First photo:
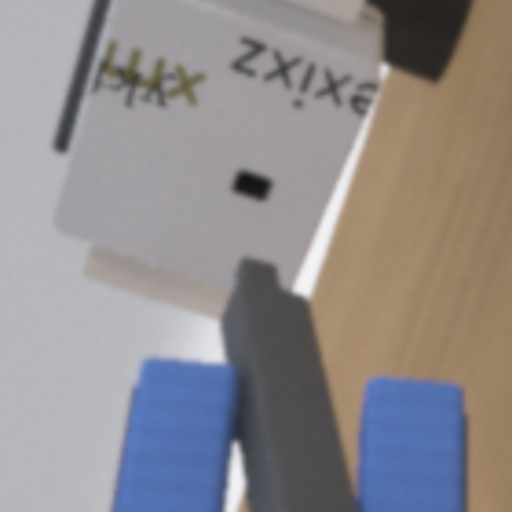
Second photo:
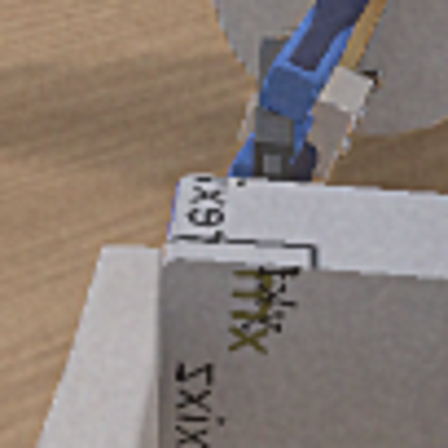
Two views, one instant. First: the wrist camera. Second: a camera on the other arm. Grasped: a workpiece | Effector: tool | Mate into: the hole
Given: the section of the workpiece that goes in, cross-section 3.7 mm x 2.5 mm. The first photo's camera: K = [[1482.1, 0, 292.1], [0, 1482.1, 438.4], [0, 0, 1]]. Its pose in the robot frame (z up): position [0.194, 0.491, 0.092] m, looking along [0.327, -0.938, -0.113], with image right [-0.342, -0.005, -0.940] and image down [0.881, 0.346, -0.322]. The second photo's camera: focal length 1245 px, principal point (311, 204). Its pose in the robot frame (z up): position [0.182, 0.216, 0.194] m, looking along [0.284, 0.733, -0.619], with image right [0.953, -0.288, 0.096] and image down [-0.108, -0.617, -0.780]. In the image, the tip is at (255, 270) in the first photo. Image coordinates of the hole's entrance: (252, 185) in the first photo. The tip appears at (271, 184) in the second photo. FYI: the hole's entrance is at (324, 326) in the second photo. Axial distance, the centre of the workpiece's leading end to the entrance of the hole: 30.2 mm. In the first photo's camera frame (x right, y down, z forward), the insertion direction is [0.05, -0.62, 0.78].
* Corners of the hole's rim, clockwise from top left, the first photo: (239, 168), (273, 180), (265, 202), (230, 190)
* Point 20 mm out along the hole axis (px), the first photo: (238, 278)
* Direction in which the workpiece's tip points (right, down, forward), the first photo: [-0.13, -0.65, 0.75]
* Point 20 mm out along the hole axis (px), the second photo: (325, 230)
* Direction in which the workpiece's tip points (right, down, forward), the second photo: [0.02, 0.41, -0.91]
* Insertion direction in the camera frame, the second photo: [-0.01, 0.57, -0.82]
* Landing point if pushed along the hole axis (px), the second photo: (261, 321)
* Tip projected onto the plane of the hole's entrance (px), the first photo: (274, 128)
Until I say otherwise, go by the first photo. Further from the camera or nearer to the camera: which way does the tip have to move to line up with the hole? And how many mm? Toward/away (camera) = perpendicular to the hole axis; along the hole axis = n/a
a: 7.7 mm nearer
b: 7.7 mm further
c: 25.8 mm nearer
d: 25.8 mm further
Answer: b
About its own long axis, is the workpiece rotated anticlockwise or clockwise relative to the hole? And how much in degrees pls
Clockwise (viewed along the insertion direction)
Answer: Unclear from this view: probably between 12° clockwise and 19° anticlockwise. I'd look again from closer, or from another side.
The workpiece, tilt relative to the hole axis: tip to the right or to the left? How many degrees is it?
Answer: Left, 11°
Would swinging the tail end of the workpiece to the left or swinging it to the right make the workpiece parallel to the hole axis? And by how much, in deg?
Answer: Left, 11°
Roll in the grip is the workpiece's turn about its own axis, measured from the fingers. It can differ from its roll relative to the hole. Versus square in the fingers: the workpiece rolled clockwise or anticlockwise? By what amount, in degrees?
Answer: Unclear from this view: probably between 24° clockwise and 6° anticlockwise. A closer look or another angle would help.
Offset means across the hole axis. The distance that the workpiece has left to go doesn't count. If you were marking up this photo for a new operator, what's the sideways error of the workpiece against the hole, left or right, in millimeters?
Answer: Right, 1.6 mm
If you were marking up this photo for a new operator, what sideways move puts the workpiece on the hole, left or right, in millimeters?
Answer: Left, 1.6 mm
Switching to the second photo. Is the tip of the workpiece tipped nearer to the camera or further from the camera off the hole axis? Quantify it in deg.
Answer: Nearer, 11°
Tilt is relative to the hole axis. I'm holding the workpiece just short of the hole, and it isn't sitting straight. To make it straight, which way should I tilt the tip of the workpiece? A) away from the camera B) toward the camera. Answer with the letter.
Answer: A
